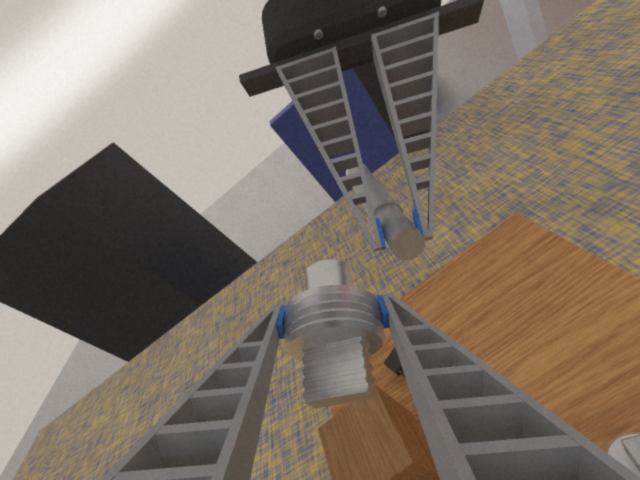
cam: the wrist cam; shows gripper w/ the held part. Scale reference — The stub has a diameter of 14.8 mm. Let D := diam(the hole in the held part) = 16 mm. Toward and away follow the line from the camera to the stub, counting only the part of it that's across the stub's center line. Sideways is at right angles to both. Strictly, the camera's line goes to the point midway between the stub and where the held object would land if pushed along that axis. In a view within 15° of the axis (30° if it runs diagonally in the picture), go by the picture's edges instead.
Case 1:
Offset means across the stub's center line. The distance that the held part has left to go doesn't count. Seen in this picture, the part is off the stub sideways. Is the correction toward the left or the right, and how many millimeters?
Toward the right, 35 mm
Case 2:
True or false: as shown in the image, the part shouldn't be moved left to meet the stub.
True
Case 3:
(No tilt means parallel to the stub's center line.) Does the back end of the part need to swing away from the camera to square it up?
No
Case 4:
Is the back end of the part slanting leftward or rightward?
It slants leftward.
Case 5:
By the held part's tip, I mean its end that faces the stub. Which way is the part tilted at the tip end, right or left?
Right
